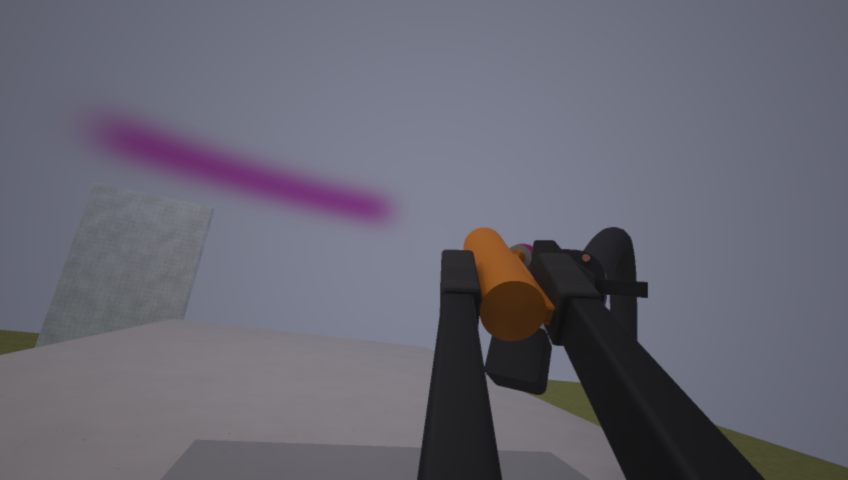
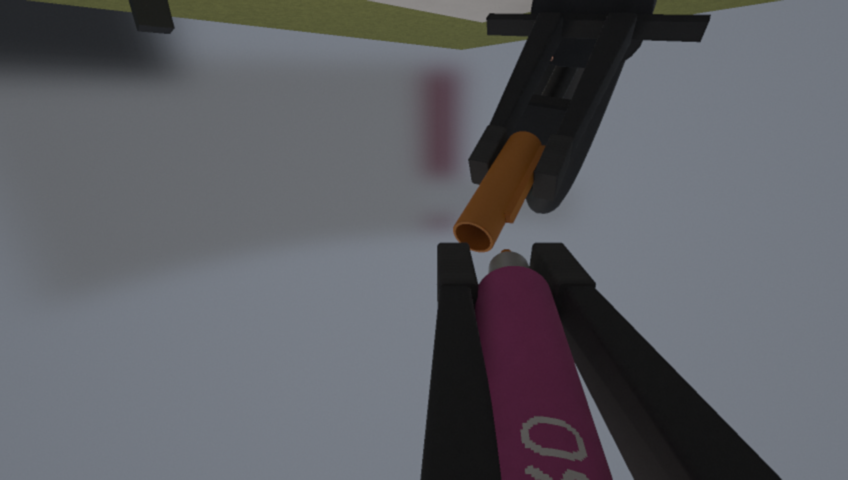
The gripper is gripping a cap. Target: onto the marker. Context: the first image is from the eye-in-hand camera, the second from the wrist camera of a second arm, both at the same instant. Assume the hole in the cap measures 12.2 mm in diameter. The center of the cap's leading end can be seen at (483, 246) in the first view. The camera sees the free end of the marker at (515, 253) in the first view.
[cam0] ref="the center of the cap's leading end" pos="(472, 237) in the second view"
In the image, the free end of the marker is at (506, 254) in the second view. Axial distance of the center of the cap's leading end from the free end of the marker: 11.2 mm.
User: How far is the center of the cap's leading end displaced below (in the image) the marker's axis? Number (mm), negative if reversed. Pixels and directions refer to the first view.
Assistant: -2
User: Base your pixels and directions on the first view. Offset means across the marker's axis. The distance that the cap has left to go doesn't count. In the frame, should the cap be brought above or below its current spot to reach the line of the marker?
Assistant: Below
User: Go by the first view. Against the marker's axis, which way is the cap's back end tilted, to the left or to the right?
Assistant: right
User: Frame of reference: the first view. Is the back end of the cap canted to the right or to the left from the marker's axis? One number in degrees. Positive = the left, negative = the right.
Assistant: -17.5
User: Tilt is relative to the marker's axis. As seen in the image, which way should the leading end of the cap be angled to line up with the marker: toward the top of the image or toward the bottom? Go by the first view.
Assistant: bottom
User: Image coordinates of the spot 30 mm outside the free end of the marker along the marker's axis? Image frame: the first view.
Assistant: (501, 237)
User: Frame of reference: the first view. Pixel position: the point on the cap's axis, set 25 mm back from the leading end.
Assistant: (493, 269)
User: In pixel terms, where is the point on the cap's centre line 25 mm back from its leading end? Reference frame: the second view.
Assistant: (500, 189)
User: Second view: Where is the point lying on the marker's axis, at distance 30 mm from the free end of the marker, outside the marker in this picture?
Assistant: (501, 218)
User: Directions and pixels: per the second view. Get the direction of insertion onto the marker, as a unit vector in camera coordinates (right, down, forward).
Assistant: [-0.14, 0.42, -0.90]
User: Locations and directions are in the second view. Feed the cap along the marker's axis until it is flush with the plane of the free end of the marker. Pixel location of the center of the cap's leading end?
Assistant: (471, 252)
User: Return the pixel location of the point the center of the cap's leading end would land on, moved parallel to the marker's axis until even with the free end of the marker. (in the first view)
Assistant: (489, 251)
